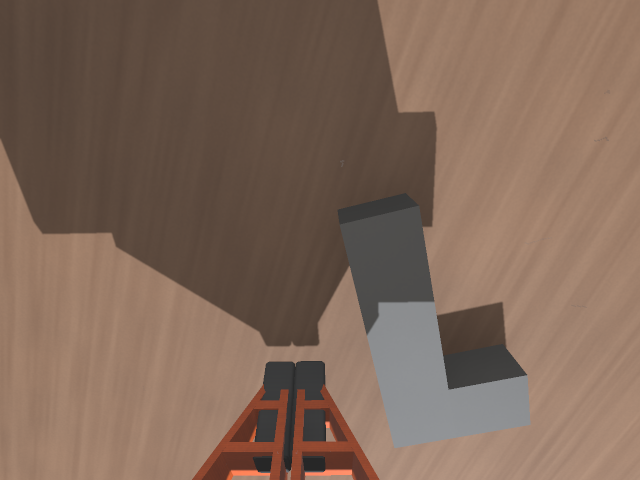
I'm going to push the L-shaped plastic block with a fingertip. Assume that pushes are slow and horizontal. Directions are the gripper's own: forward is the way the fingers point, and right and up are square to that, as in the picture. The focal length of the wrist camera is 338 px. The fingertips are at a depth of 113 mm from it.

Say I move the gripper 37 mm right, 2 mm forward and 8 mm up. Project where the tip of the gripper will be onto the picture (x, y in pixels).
(409, 348)

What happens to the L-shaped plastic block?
It slides along with almost no turn.
